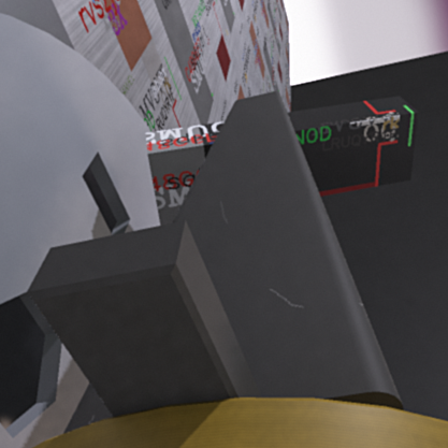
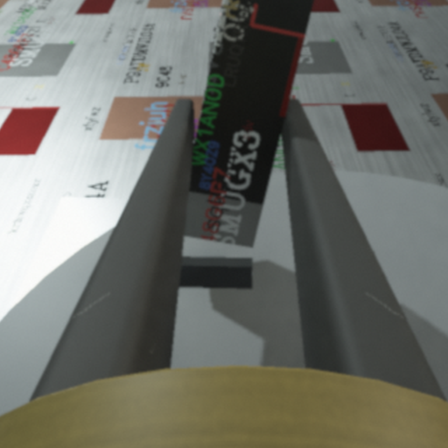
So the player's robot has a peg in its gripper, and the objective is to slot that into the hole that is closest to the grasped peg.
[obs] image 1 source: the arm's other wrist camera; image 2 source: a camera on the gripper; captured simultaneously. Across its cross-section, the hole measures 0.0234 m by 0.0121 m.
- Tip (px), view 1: (153, 179)
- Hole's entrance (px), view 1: (108, 199)
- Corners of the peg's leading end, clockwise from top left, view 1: (145, 132), (157, 201), (160, 225), (147, 153)
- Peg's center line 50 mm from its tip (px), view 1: (324, 151)
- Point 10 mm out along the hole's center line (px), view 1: (142, 192)
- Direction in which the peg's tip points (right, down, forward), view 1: [-0.97, 0.15, -0.20]
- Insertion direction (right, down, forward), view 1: [-0.97, 0.20, 0.15]
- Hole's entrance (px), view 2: (214, 272)
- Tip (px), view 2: (215, 231)
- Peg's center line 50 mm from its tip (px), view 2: (249, 75)
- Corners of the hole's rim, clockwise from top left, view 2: (179, 256), (252, 257), (252, 289), (174, 287)
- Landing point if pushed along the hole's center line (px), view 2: (216, 257)
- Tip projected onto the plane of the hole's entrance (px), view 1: (114, 187)

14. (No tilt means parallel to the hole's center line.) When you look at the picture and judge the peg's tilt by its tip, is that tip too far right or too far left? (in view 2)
The tip is too far left.

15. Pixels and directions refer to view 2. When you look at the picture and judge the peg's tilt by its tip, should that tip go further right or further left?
The tip should go further right.

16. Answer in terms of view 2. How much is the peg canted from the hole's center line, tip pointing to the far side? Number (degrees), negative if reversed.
-15

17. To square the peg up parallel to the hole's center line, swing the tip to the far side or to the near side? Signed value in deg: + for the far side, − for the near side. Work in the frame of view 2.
15

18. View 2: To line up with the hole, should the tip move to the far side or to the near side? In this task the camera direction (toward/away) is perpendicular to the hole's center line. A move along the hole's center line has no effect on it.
Near side

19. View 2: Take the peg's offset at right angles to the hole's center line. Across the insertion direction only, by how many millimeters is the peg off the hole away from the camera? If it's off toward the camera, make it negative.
+6.0 mm

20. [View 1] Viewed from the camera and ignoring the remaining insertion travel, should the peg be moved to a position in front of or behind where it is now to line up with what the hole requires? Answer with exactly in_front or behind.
in_front

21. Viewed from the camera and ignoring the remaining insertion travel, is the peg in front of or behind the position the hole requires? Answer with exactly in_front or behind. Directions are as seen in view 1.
behind
